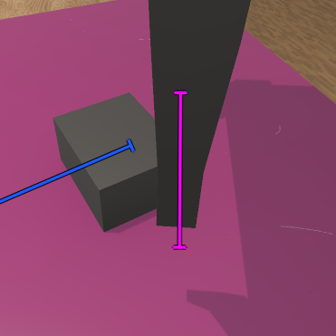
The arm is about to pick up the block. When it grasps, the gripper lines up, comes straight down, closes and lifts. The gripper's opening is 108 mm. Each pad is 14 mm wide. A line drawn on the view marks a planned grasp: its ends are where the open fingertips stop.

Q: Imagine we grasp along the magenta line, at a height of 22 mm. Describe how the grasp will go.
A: A finger catches its edge, and pushes it aside.
